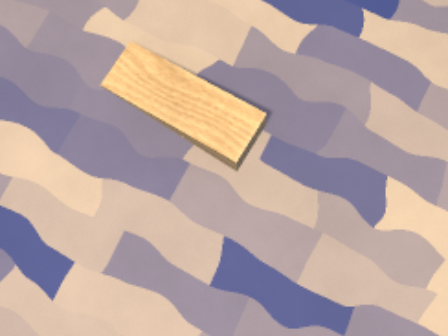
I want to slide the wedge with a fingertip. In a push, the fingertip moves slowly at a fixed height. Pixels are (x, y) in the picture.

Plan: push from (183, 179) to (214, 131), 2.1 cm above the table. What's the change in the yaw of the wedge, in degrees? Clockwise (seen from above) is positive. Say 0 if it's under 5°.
-18
